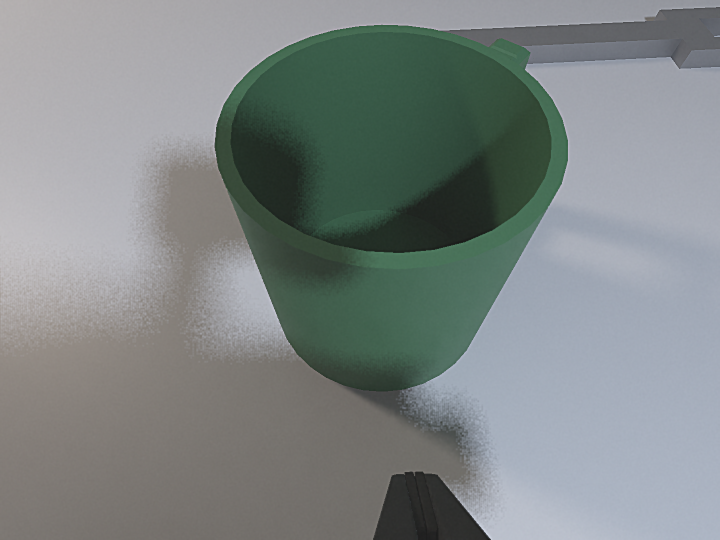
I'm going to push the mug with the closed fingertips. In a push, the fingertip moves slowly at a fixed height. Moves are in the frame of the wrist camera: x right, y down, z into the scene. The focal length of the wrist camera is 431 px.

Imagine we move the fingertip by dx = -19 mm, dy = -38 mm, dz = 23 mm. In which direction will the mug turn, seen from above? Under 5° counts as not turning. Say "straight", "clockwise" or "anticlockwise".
clockwise

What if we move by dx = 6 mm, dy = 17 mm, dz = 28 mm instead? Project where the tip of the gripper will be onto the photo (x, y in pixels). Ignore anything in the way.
[422, 497]

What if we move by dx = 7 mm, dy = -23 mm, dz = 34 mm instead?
[422, 354]
